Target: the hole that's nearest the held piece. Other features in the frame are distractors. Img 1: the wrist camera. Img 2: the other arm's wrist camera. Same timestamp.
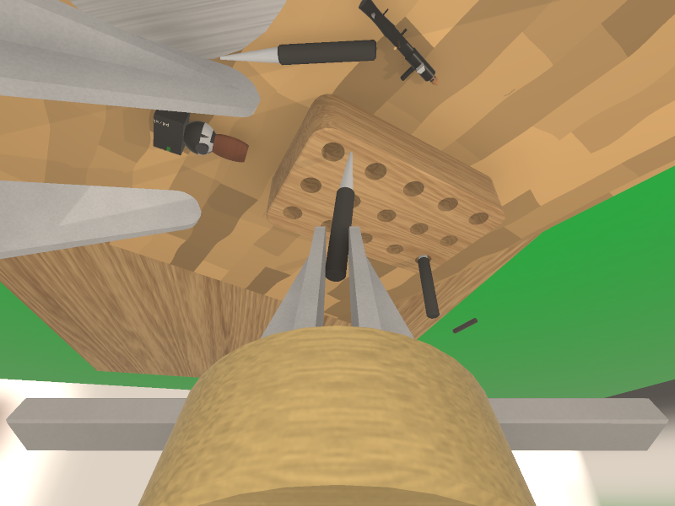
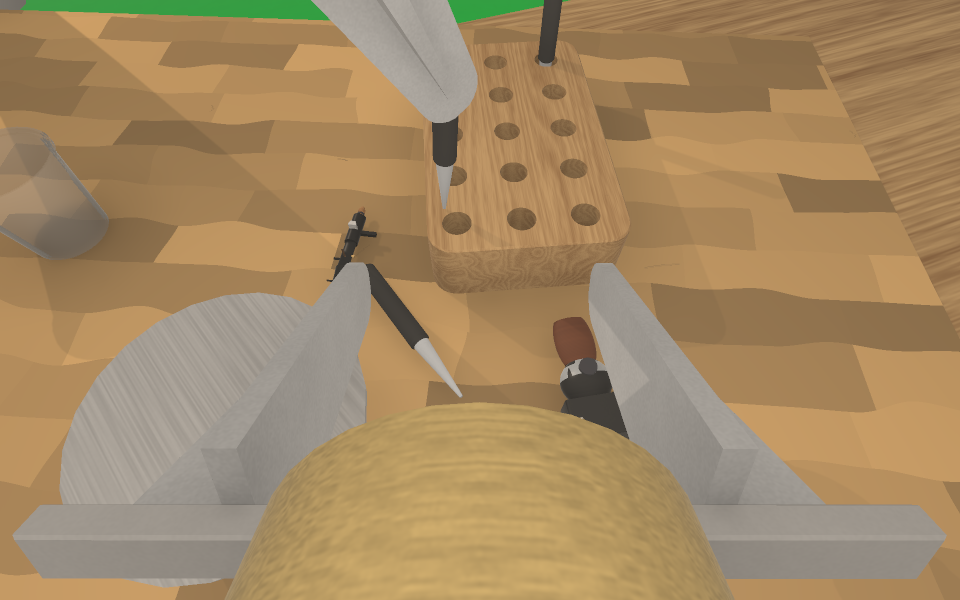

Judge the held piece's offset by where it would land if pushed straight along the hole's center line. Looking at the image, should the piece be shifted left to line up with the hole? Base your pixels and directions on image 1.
Yes

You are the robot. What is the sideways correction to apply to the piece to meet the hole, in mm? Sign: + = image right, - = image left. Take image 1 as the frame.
-9.7 mm

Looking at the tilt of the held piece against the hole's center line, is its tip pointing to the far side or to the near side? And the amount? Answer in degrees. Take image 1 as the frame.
Near side, 1 deg

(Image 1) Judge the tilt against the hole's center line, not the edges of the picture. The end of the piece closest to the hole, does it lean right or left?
It leans right.

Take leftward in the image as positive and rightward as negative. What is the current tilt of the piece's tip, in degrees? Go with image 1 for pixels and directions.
-6°
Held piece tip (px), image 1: [351, 152]
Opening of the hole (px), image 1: [333, 152]
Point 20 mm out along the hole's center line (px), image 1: [332, 177]
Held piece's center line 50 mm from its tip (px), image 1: [341, 223]
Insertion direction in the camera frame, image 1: [0.00, -0.81, 0.58]
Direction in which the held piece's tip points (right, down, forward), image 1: [0.11, -0.82, 0.56]
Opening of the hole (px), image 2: [456, 223]
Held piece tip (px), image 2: [444, 207]
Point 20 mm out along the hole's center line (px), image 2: [454, 190]
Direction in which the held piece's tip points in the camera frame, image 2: [-0.07, 0.44, 0.89]
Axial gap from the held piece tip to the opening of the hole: 0.9 mm
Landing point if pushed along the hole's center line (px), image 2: [444, 209]
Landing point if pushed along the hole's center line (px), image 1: [351, 151]

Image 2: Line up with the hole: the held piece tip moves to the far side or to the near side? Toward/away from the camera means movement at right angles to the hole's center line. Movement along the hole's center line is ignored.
Near side
